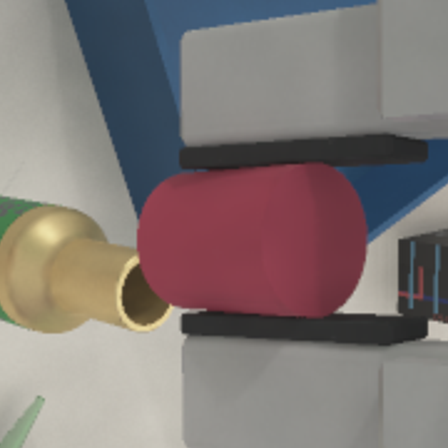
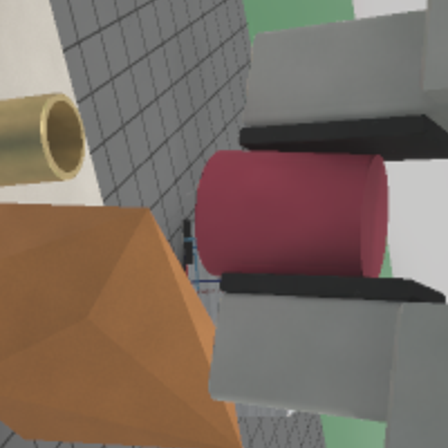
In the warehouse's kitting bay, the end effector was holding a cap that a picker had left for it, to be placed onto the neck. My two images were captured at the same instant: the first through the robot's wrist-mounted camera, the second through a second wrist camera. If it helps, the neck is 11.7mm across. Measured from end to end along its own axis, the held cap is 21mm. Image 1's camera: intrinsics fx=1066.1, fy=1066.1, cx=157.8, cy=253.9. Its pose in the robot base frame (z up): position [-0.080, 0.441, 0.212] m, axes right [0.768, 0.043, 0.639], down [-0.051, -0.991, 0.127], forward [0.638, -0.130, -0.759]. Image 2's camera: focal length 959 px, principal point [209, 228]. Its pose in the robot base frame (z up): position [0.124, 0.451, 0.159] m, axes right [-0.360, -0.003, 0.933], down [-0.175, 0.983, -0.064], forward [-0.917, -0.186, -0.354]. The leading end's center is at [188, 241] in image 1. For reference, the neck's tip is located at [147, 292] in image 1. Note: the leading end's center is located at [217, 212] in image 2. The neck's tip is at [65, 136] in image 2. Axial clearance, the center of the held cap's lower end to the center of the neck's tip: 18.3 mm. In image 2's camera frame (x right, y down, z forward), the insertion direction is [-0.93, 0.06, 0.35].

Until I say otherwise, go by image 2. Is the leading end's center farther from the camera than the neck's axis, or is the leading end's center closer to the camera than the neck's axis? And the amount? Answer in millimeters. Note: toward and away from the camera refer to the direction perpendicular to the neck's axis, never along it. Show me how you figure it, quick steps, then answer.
Image 2: leading end at [217, 212], neck at [65, 136]
Image 1: leading end at [188, 241], neck at [147, 292]
Let g be the gap along the axis, d the offset away from image 2's camera, and s the offset downward in image 2
s ≈ 12.0 mm
In image 2 it looks 18.7 mm out along the axis: 0.88 g + 0.48 d - 0.03 s = 18.7
In image 1 it looks 3.4 mm out along the axis: 0.65 g - 0.66 d - 0.38 s = 3.4
Solving: g = 18.4 mm, d = 6.0 mm
=> 6.0 mm farther
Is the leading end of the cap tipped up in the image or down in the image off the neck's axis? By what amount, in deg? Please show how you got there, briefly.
Leading end at [217, 212]
20 mm back along its center line: [366, 221]
If it were straight, that would be at [366, 201]
The difference has a component of 19.3 px down in the image
At about 7.95 px/mm, that's 19.3 / 7.95 = 2.4 mm
Its back end leans asin(2.4 / 20) = 7° that way, so its leading end points up in the image
=> 7° up
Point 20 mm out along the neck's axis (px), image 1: [246, 316]
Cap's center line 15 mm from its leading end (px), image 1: [276, 240]
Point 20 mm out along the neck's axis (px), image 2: [205, 120]
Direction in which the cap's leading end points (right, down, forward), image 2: [-0.93, -0.06, 0.36]
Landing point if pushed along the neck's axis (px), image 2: [94, 222]
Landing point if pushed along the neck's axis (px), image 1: [100, 225]
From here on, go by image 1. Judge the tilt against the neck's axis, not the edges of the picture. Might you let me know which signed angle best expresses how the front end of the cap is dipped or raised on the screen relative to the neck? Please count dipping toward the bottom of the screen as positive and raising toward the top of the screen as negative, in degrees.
+7°
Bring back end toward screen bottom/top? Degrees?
Toward screen bottom, 7°
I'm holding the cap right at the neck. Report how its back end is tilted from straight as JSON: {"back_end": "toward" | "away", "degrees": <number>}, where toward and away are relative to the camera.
{"back_end": "toward", "degrees": 2}
